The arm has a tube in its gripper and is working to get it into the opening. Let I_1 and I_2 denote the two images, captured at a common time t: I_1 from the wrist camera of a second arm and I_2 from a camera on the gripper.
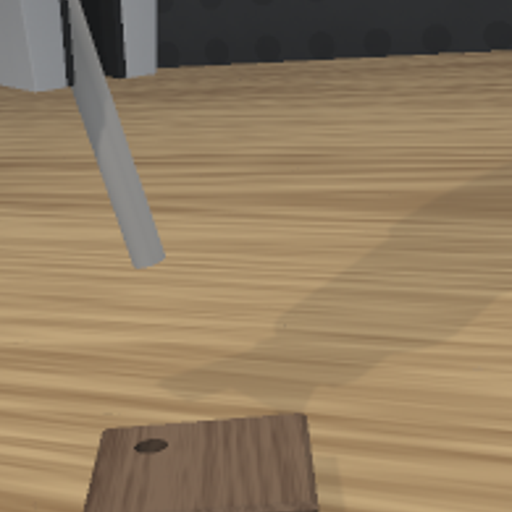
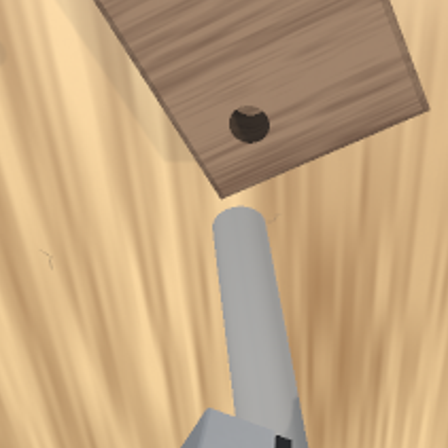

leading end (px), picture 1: (149, 261)
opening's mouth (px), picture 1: (151, 446)
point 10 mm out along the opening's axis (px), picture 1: (145, 406)
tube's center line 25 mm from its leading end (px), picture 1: (113, 156)
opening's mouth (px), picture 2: (249, 124)
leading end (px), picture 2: (239, 226)
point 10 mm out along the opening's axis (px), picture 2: (248, 148)
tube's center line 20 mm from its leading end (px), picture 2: (255, 331)
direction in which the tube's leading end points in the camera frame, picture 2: [-0.21, -0.75, 0.63]
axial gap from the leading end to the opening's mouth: 45 mm
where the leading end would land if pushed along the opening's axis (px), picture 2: (243, 98)
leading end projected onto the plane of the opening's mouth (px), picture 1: (173, 447)
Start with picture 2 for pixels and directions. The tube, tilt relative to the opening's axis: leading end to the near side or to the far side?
near side
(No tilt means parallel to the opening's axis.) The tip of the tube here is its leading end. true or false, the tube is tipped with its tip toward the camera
true
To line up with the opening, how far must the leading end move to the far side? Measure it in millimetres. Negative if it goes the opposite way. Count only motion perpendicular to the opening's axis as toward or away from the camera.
5
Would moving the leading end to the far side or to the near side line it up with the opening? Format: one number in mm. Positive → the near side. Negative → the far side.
-5
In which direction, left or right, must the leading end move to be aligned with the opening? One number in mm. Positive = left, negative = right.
-1
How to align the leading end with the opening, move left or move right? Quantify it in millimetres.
1 mm right
